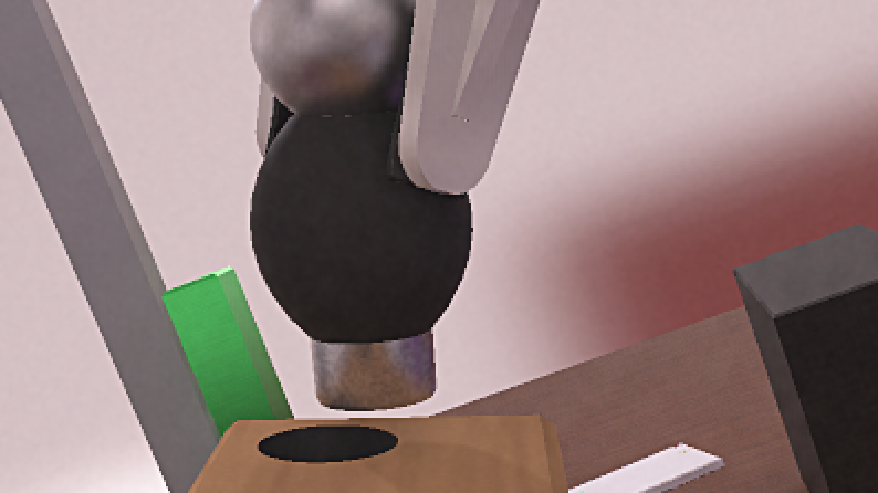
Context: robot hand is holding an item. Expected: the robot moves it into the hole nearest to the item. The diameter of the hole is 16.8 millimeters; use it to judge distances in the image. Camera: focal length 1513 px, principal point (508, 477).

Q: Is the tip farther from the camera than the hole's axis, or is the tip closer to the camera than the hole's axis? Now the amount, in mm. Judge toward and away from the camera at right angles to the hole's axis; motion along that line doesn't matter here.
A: Farther, 4.1 mm
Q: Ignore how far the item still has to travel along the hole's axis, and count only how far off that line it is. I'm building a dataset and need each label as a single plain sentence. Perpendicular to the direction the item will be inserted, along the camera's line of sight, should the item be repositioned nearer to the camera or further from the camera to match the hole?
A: It should be repositioned nearer to the camera.
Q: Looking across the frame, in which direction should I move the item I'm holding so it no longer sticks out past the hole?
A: To the left.
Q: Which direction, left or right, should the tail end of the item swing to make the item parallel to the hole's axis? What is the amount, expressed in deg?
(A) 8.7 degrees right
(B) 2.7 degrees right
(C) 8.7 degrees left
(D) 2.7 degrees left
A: B
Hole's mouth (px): (328, 443)
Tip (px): (377, 396)
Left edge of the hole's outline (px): (257, 446)
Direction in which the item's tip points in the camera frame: [0.06, 0.96, 0.29]
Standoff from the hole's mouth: 4.5 mm
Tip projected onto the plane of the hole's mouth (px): (378, 432)
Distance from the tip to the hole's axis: 7.4 mm
